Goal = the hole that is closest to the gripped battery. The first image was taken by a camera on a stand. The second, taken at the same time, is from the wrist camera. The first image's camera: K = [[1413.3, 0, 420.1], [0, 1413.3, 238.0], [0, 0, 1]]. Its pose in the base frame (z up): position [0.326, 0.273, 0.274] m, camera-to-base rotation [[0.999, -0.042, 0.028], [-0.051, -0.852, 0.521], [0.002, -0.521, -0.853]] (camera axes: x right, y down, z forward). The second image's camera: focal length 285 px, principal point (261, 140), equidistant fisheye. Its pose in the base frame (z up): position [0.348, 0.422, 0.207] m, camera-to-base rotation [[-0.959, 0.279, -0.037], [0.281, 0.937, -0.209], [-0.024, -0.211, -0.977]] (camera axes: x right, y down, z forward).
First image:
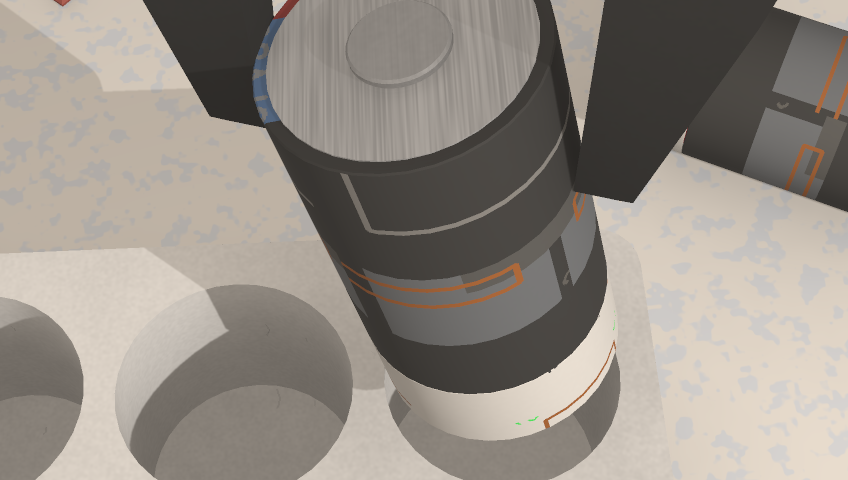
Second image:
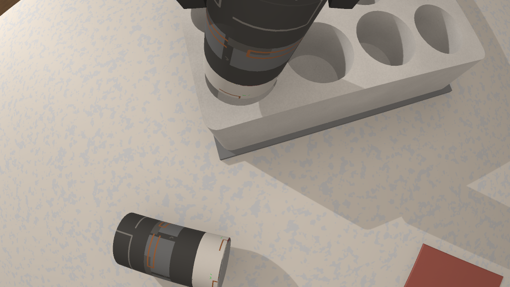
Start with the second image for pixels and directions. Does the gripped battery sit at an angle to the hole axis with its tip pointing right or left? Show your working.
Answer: Tip at (241, 63)
30 mm back along its center line: (254, 23)
If it were straight, that would be at (234, 22)
The difference has a component of 19.9 px right
At about 2.98 px/mm, that's 19.9 / 2.98 = 6.7 mm
Its top leans asin(6.7 / 30) = 13° that way, so its tip points left
Final answer: Left

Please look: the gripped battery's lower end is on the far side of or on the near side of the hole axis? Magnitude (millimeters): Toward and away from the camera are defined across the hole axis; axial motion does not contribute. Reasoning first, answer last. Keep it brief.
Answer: The second image: tip at (241, 63), hole at (241, 70)
The first image: tip at (500, 334), hole at (502, 375)
Let g be the gap along the axis, d the offset away from the second image's camera, and s the offset to the right in the second image
s ≈ 0.8 mm
In the second image it looks 3.2 mm out along the axis: 0.45 g + 0.89 d - 0.01 s = 3.2
In the first image it looks 5.6 mm out along the axis: 0.44 g - 0.89 d - 0.09 s = 5.6
Solving: g = 10.0 mm, d = -1.4 mm
Final answer: 1.4 mm to the near side
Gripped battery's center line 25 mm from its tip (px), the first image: (466, 236)
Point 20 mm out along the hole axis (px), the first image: (509, 309)
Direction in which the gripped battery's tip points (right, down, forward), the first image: [0.22, 0.55, 0.81]
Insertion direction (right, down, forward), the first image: [0.00, 0.52, 0.85]
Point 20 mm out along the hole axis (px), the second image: (237, 49)
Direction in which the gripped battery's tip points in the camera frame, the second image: [-0.20, 0.21, 0.96]
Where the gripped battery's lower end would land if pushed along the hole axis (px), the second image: (243, 73)
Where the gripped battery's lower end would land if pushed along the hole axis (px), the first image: (497, 366)

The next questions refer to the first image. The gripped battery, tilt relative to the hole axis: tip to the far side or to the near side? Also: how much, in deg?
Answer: 1° to the near side
